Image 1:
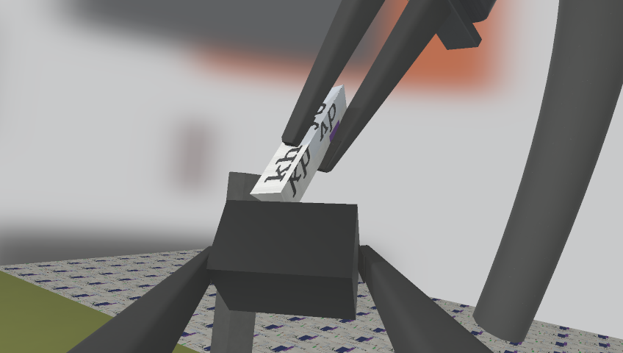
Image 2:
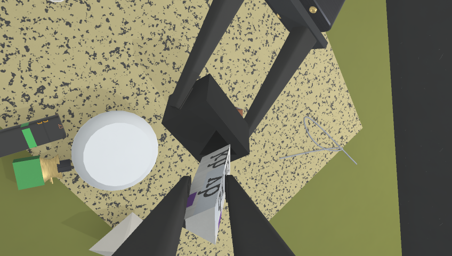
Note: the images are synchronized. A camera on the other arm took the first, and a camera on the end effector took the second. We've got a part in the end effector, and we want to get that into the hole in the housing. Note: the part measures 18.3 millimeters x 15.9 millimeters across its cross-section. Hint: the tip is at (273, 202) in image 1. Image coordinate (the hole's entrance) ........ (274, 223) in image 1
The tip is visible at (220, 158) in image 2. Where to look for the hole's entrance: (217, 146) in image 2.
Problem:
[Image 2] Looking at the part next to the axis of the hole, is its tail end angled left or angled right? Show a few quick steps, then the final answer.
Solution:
Tip at (220, 158)
50 mm back along its center line: (205, 213)
If it were straight, that would be at (216, 240)
The difference has a component of 12.7 px left
At about 2.34 px/mm, that's 12.7 / 2.34 = 5.4 mm
Its tail end leans asin(5.4 / 50) = 6° that way, so its tip points right
So: Left
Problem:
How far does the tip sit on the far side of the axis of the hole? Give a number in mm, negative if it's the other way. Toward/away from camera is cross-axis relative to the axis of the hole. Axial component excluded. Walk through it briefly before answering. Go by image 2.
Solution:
Image 2: tip at (220, 158), hole at (217, 146)
Image 1: tip at (273, 202), hole at (274, 223)
Let g be the gap along the axis, d the offset away from image 2's camera, and s the offset to the right in image 2
s ≈ 2.3 mm
In image 2 it looks 6.3 mm out along the axis: 0.7 g + 0.72 d - 0.01 s = 6.3
In image 1 it looks 7.7 mm out along the axis: 0.84 g - 0.43 d + 0.33 s = 7.7
Solving: g = 8.5 mm, d = 0.5 mm
So: 0.5
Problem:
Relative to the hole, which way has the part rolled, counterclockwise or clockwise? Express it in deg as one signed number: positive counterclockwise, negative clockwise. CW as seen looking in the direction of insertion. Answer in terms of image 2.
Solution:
-31
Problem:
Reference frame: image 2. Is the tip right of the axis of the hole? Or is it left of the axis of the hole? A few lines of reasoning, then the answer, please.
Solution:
Tip at (220, 158), hole at (217, 146)
Gap along the axis ≈ 8.5 mm
Pushed straight in, it lands at (221, 147)
Its miss has a component of 3.9 px right
Scale that way ≈ 1.72 px/mm
Offset = 3.9 / 1.72 = 2.3 mm
So: Right
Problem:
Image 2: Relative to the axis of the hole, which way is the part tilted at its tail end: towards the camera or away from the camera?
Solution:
Towards
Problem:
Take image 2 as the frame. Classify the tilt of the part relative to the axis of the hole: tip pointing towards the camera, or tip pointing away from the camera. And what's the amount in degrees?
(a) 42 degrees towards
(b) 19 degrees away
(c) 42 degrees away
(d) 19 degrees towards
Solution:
b
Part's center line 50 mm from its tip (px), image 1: (327, 109)
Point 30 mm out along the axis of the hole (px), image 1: (287, 162)
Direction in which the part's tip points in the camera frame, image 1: [-0.43, 0.77, -0.48]
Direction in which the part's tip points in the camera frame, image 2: [0.11, -0.37, 0.92]
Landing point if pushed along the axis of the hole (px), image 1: (269, 220)
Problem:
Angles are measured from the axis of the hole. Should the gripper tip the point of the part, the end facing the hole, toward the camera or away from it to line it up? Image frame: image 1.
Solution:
Toward the camera
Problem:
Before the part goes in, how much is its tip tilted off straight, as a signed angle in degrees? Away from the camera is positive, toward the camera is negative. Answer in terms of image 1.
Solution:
+11°
